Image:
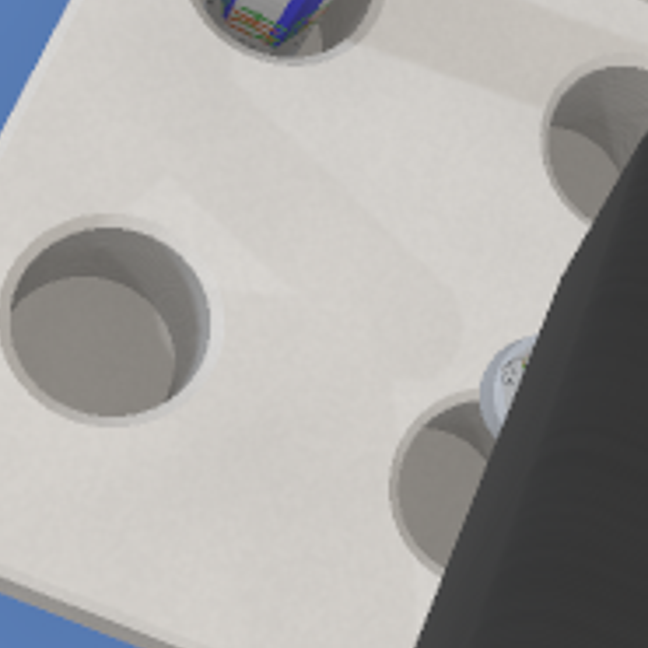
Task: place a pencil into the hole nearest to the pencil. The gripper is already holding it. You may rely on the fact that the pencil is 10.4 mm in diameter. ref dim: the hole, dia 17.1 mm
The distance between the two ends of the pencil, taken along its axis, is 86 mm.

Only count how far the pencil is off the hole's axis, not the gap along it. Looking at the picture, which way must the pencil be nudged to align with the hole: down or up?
Down
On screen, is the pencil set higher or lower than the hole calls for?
higher
